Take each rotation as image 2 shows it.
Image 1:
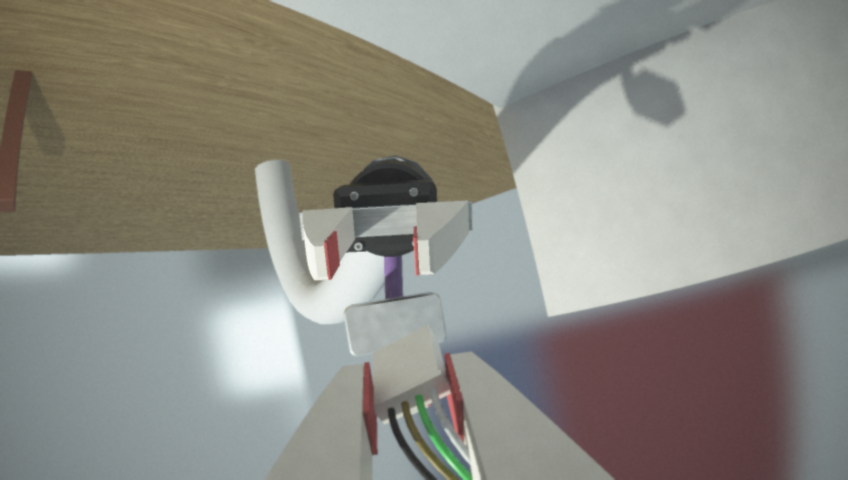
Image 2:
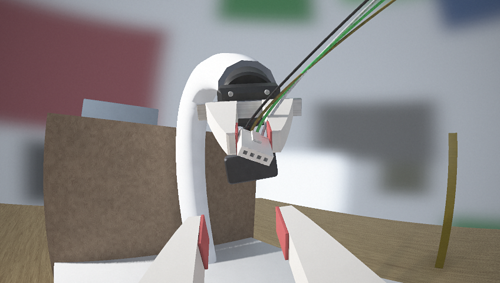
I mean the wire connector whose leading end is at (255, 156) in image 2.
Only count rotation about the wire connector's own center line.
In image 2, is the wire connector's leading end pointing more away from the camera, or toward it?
toward
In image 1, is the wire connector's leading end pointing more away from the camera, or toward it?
away
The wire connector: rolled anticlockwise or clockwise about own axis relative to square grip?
clockwise
